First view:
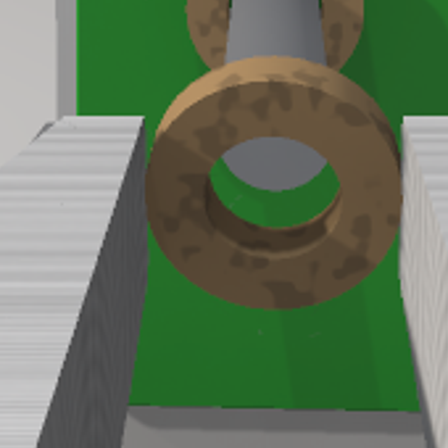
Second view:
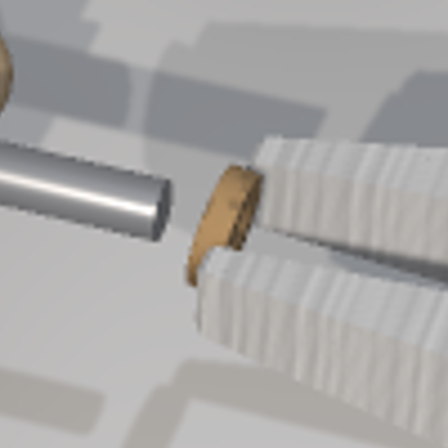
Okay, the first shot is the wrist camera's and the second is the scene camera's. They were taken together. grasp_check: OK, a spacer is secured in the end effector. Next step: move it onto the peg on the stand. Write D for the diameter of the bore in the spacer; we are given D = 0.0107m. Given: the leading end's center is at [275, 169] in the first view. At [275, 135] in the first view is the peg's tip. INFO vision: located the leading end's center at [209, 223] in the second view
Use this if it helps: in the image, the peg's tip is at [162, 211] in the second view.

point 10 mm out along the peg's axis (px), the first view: [276, 174]
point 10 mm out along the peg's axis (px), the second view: [224, 225]
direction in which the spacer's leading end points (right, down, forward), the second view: [-0.92, -0.37, 0.10]
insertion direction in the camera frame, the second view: [-0.95, -0.25, 0.19]
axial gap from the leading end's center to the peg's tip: 8 mm
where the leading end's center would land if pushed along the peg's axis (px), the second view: [162, 212]
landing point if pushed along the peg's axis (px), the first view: [275, 139]
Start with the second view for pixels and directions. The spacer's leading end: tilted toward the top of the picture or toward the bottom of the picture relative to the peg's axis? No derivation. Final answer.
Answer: up
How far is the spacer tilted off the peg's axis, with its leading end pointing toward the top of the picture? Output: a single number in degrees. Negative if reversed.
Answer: +8
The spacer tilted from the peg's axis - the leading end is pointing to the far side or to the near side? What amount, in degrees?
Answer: near side, 4°
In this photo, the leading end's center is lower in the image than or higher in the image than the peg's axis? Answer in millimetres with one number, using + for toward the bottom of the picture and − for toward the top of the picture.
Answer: 0
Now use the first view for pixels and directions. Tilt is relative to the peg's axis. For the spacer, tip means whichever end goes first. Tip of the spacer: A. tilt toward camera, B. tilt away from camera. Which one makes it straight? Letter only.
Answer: B
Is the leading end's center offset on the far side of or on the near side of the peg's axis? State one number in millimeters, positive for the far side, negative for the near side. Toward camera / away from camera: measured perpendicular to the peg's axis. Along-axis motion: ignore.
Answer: 0
